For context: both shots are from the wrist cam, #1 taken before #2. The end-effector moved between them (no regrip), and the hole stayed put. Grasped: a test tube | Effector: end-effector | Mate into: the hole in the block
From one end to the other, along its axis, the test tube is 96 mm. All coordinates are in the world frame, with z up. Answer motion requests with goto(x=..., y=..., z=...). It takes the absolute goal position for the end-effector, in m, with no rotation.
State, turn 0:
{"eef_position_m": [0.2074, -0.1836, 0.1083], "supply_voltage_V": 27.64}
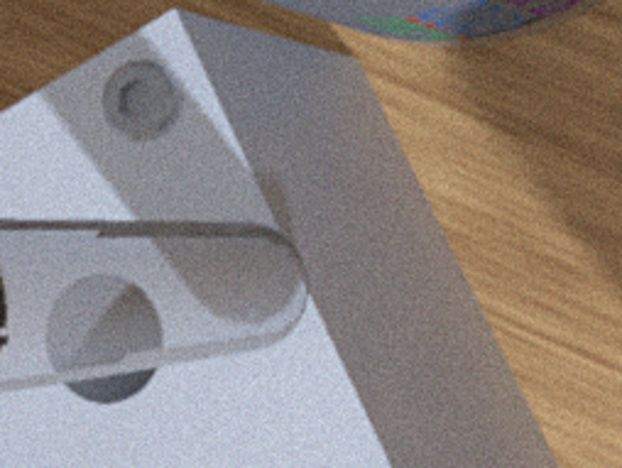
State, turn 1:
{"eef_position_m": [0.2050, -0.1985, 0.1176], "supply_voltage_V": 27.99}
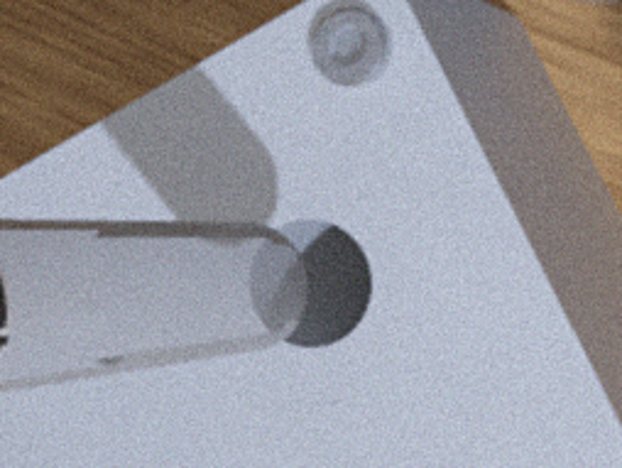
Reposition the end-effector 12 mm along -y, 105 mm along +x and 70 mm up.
goto(x=0.3100, y=-0.2105, z=0.1876)

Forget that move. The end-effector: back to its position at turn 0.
goto(x=0.2074, y=-0.1836, z=0.1083)
